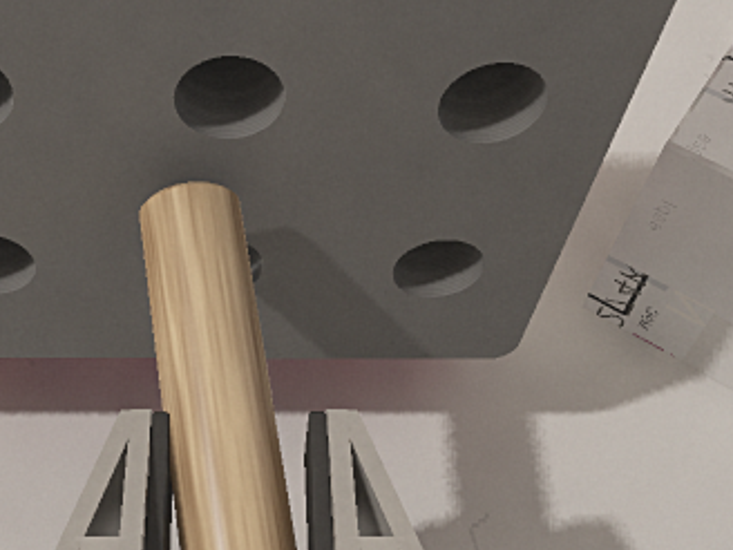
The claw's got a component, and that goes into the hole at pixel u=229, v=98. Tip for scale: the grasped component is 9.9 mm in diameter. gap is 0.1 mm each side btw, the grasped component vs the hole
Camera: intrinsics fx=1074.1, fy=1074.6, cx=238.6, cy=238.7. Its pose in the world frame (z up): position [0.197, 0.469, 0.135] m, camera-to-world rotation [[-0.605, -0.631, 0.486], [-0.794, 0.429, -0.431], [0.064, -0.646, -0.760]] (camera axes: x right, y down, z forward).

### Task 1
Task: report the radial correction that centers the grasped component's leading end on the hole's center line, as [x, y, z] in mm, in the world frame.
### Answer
[-2.0, -2.8, 11.5]

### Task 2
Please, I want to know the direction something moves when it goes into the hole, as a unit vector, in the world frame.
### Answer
[0.82, -0.57, 0.00]

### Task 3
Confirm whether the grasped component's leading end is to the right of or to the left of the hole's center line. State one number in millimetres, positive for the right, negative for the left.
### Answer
-4.1

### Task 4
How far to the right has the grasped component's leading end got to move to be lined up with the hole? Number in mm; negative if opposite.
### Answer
+4.1

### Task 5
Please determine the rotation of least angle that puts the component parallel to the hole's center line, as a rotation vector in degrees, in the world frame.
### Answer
[9, 12, -7]

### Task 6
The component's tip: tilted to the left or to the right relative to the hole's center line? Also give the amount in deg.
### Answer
Left, 6 degrees

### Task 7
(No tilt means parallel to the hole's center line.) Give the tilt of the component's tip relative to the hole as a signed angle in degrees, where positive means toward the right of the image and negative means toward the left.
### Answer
-6°

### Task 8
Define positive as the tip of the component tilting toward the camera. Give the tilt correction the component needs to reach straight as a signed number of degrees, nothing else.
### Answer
-15

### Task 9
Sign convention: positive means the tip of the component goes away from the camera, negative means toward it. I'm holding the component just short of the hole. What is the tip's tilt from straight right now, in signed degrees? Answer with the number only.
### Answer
-15

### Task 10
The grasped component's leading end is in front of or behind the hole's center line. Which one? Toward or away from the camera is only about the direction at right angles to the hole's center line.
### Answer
Behind
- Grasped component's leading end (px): [189, 203]
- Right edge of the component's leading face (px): [232, 197]
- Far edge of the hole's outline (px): [229, 138]
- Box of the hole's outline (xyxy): [174, 56, 284, 138]
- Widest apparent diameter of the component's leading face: 88 px
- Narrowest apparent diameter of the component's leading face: 39 px
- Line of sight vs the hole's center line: 42 degrees
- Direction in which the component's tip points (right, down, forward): [-0.15, -0.90, 0.42]
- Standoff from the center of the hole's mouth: 2.6 mm
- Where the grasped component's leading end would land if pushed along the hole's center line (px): [188, 184]
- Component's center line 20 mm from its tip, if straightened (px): [191, 375]
